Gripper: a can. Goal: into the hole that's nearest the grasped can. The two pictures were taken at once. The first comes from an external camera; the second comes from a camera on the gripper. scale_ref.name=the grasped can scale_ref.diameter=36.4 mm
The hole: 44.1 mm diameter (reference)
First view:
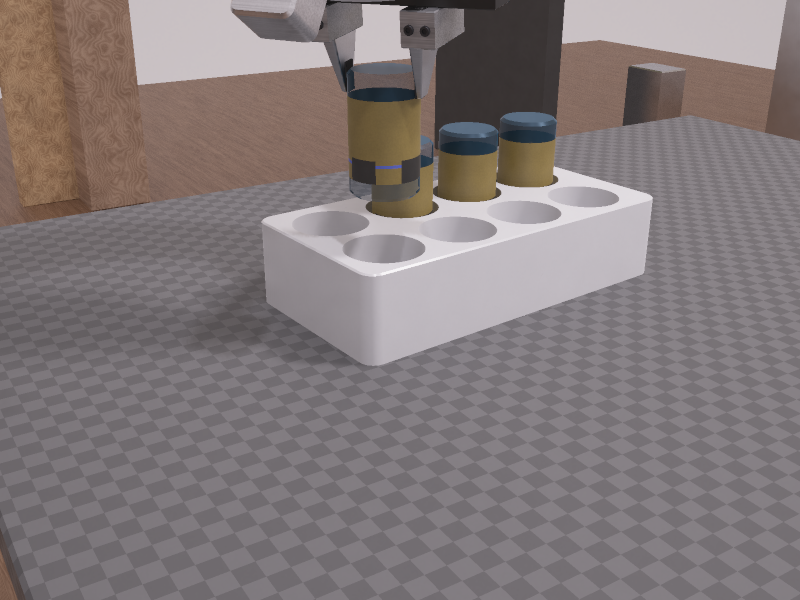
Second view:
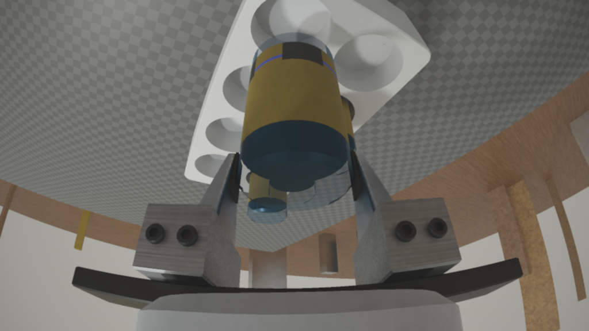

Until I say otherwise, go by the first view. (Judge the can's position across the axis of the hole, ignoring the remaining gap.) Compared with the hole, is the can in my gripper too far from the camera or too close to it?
It's too far from the camera.
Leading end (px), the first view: (384, 192)
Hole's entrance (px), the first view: (384, 248)
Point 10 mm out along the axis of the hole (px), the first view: (383, 230)
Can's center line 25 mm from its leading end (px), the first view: (384, 144)
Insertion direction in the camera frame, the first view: [0.00, 0.92, 0.40]
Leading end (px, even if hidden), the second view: (293, 64)
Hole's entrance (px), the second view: (292, 29)
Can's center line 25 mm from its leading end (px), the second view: (293, 102)
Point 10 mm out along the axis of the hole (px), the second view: (292, 39)
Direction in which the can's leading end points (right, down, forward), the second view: [-0.02, -0.84, 0.54]
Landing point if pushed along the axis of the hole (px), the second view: (292, 31)
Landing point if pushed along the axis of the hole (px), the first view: (384, 247)
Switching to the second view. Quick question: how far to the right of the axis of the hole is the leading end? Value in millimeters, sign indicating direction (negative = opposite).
0.1
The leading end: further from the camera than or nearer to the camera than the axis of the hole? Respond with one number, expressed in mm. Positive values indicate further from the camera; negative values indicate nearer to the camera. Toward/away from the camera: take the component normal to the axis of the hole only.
1.4
